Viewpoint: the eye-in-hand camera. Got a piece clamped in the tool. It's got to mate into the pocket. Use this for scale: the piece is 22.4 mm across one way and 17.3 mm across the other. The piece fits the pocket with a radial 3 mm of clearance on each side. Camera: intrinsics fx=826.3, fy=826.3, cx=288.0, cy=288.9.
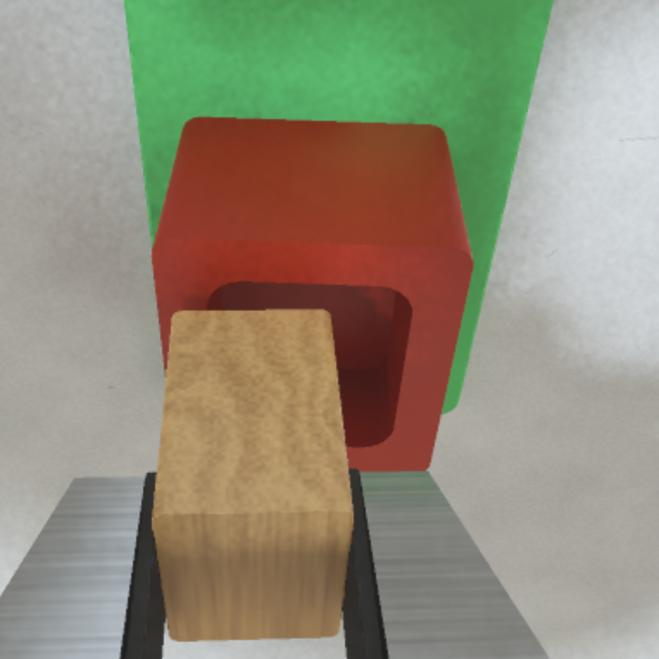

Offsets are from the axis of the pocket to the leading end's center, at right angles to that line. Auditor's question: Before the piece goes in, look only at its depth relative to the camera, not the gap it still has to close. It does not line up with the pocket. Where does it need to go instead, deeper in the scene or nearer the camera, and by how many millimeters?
Deeper in the scene, 2 mm
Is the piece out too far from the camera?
No
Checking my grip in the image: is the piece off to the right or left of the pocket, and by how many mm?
Left, 6 mm
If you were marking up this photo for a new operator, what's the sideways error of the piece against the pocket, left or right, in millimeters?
Left, 6 mm
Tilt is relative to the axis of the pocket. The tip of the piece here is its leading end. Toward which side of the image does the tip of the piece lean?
Left
